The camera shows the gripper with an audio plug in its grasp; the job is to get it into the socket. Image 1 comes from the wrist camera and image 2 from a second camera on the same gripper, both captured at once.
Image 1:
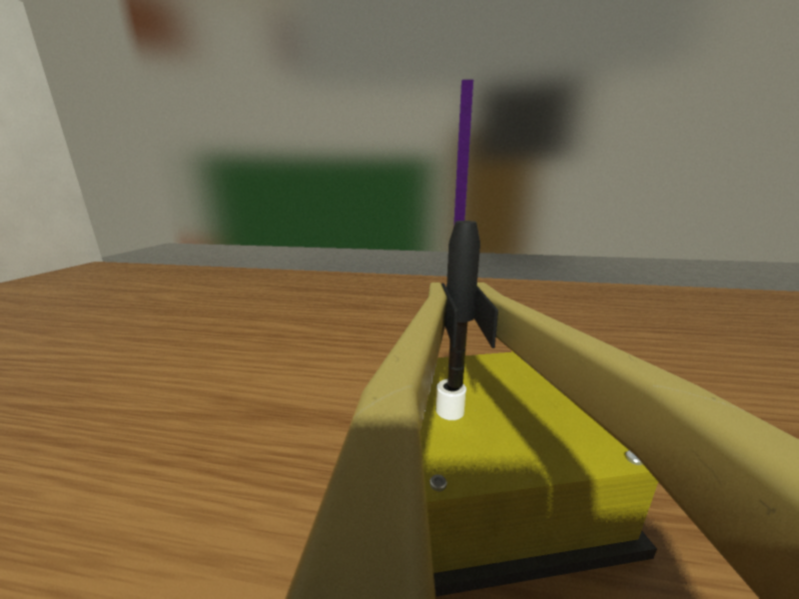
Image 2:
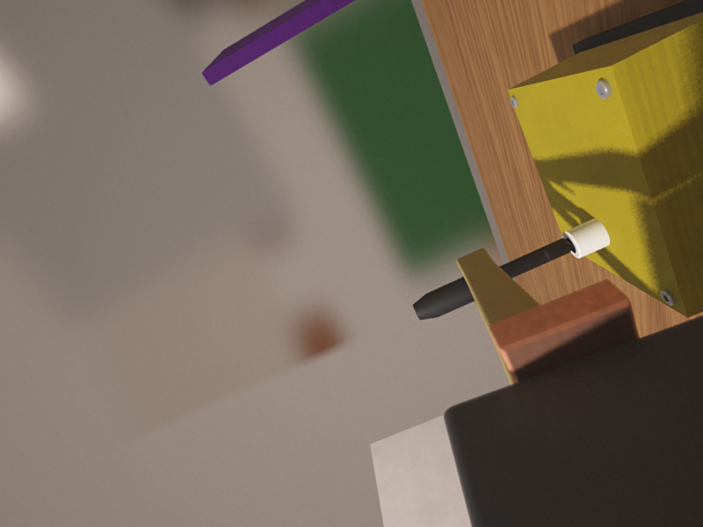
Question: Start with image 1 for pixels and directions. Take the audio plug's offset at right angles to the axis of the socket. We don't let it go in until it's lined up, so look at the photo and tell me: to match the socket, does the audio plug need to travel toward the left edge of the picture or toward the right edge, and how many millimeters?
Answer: Toward the left edge, 1.4 mm
